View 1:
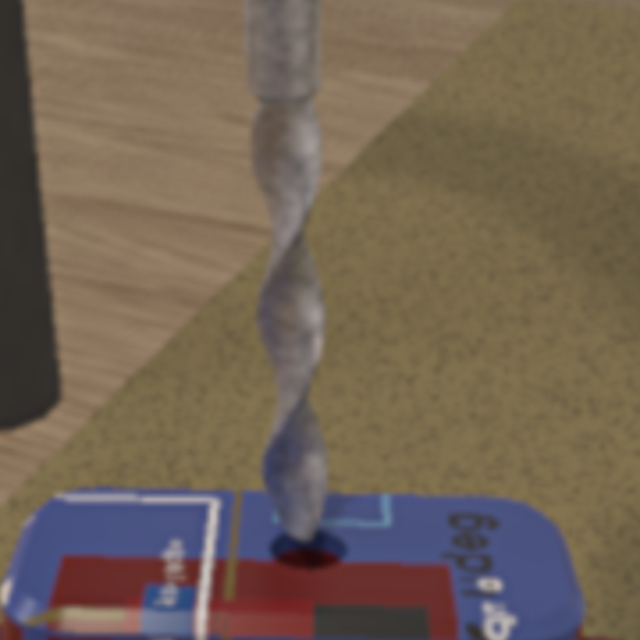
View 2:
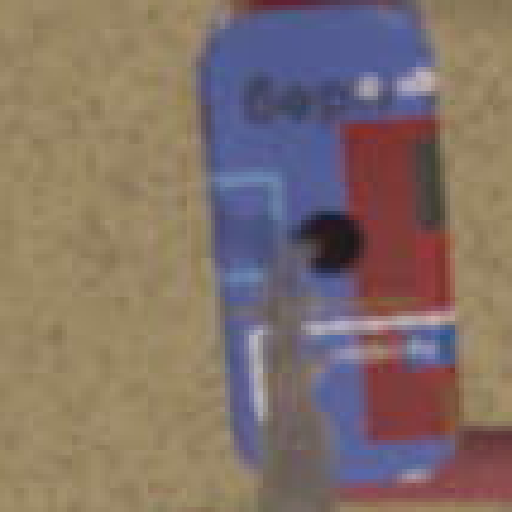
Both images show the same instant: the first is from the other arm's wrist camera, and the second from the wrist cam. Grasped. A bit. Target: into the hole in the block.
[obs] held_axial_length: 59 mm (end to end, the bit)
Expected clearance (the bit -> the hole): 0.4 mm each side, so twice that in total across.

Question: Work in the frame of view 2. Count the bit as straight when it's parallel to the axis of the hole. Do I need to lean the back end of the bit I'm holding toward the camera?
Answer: Yes.

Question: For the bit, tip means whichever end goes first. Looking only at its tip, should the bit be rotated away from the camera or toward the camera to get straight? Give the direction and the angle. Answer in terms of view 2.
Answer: Away from the camera, 2°

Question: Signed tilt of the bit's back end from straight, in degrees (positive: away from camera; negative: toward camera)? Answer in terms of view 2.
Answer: +2°

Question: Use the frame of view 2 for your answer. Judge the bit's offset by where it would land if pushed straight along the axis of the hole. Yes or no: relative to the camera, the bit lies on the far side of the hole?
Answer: Yes

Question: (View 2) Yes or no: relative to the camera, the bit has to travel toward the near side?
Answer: Yes

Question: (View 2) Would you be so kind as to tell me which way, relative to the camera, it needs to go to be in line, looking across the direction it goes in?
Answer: Toward the camera

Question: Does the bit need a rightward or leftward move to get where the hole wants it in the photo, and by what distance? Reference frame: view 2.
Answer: Rightward, 3.0 mm

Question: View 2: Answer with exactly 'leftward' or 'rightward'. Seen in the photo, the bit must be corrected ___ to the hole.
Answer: rightward

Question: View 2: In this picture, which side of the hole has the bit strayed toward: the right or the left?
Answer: It has strayed toward the left.

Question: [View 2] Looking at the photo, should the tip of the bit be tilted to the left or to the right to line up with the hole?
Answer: To the right.

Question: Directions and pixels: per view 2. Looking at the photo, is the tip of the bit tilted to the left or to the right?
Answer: To the left.

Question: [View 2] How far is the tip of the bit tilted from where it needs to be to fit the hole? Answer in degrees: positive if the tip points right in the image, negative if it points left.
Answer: -2°
